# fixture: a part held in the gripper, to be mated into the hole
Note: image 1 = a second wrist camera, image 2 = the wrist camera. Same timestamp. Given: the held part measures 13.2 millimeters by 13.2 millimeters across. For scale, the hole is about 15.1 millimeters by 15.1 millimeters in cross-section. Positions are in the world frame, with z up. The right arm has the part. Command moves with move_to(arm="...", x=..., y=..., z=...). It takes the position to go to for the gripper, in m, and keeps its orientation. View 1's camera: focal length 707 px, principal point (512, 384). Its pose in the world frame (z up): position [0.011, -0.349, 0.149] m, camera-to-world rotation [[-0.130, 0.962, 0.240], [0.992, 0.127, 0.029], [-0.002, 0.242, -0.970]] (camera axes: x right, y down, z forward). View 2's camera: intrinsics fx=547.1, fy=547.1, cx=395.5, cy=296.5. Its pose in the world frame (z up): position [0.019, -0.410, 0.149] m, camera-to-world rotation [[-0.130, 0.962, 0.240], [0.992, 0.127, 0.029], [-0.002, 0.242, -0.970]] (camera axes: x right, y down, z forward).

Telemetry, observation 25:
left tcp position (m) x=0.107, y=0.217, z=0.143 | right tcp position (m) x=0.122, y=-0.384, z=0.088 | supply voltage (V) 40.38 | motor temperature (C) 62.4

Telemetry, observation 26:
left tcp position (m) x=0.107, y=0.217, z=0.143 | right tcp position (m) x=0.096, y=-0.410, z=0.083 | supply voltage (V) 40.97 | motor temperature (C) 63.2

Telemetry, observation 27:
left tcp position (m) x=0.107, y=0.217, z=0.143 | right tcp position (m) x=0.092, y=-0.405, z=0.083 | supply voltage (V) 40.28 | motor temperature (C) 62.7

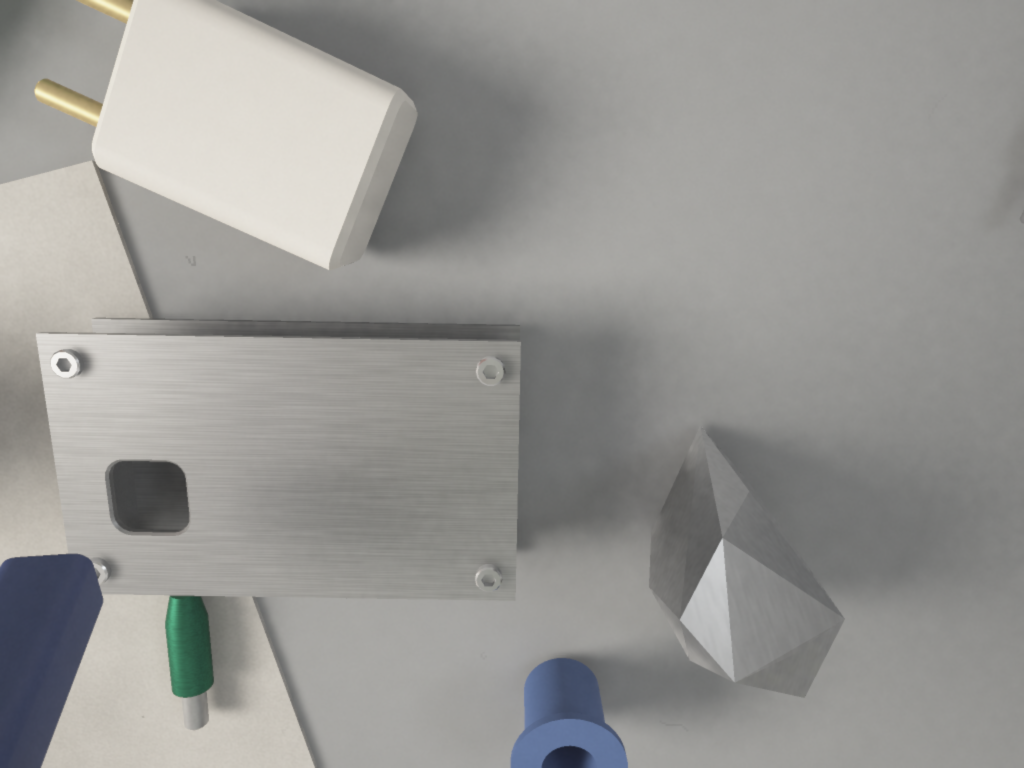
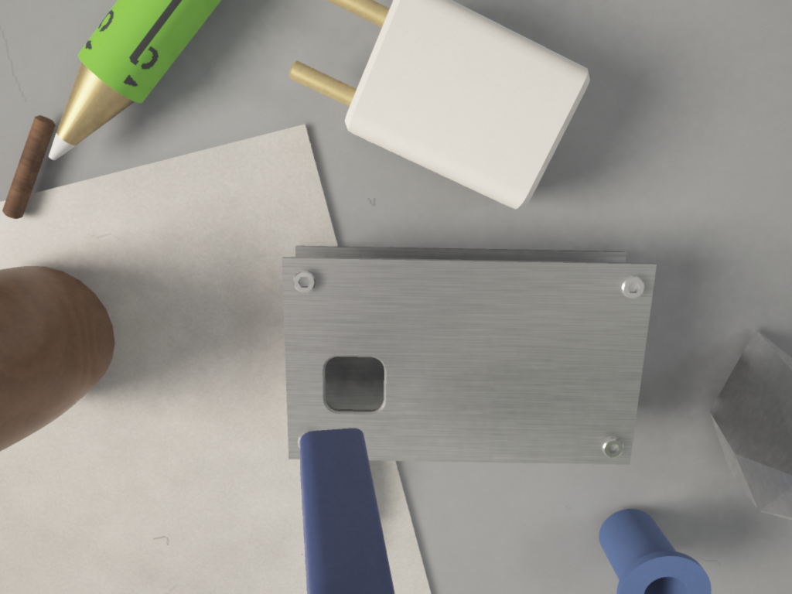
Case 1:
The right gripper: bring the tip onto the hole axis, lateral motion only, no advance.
move_to(arm="right", x=0.088, y=-0.403, z=0.083)
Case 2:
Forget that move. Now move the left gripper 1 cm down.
move_to(arm="left", x=0.107, y=0.217, z=0.133)
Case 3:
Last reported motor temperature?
62.7 C
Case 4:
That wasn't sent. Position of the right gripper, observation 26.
x=0.096, y=-0.410, z=0.083
